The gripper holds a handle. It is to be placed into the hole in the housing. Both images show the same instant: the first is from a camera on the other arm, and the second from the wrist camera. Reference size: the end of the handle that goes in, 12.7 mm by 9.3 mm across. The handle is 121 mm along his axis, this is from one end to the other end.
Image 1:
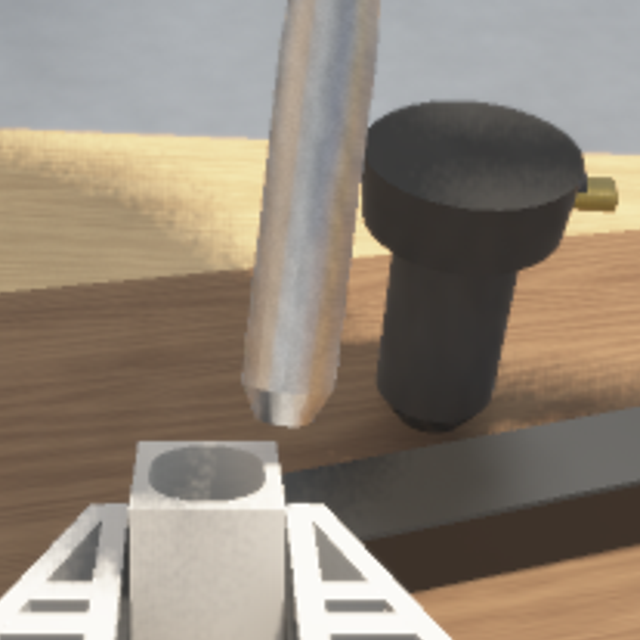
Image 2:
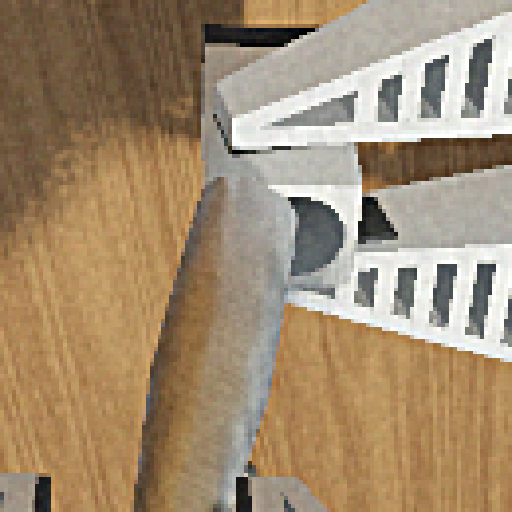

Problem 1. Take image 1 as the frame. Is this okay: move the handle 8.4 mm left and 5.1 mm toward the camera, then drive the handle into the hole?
Not yet. Swing the handle's rear end 6.0° left and 9.1° toward the camera, pivoting on its leading end. Turn it 23.9° counterclockwise, as seen from its rear end. Then make that move, and slide it straight in.
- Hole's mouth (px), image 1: (207, 472)
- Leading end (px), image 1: (284, 419)
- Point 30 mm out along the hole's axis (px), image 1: (207, 197)
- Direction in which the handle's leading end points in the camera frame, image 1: [-0.11, 0.98, 0.15]
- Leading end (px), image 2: (250, 200)
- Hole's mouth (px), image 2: (282, 236)
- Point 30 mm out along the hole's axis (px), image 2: (298, 389)
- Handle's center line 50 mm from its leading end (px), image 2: (197, 437)
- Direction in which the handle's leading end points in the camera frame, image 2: [0.18, -0.52, 0.84]
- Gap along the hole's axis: 4.3 mm
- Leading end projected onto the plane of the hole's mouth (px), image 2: (248, 180)
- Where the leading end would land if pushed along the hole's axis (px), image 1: (283, 455)
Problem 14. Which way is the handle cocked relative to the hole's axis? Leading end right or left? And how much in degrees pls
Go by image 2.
Right, 8.0°
